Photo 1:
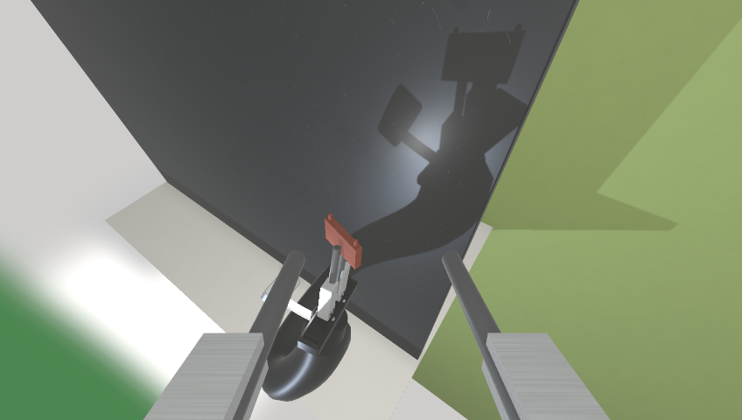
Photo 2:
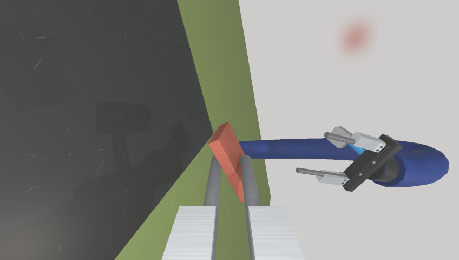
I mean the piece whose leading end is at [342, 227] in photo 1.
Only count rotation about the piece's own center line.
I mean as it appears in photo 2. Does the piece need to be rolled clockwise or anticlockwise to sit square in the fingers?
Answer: clockwise
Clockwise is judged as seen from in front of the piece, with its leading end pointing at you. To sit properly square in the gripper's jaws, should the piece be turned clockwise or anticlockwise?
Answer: anticlockwise
